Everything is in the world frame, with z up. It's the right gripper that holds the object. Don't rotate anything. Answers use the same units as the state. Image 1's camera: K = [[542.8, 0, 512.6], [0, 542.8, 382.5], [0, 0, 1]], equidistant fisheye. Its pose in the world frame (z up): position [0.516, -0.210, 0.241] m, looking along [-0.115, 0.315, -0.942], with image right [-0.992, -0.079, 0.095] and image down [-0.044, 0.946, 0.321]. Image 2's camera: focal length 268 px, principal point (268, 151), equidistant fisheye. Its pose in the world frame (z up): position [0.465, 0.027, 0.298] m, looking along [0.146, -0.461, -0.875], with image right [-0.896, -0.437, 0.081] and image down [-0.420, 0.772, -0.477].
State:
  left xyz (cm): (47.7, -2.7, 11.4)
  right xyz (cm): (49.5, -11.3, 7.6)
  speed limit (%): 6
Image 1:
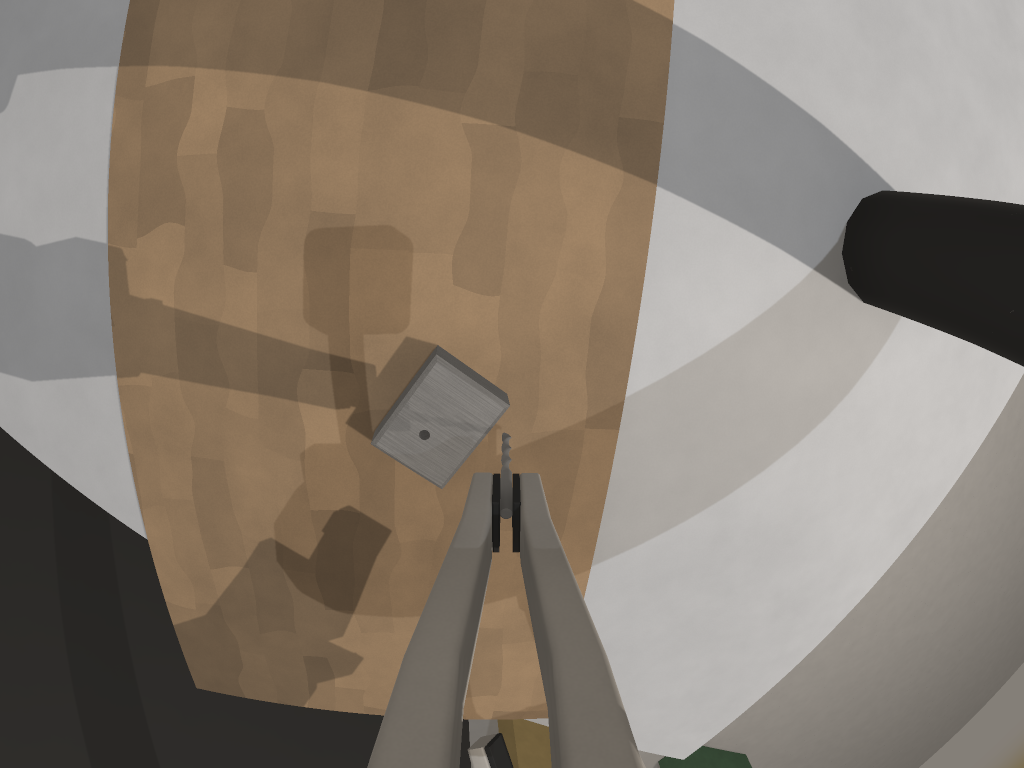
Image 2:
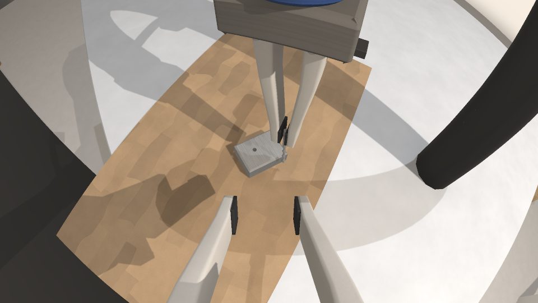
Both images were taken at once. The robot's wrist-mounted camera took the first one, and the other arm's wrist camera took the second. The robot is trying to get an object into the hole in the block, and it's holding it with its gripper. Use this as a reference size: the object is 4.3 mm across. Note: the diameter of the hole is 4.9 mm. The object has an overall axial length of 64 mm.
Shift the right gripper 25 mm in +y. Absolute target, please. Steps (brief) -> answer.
Now at (49.5, -11.3, 7.6)
Move by (0.0, 2.5, 0.0)
x: 49.5 + 0.0 = 49.5
y: -11.3 + 2.5 = -8.8
z: 7.6 + 0.0 = 7.6
Final answer: (49.5, -8.8, 7.6)

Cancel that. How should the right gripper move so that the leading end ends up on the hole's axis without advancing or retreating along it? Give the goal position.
(53.1, -11.2, 7.6)
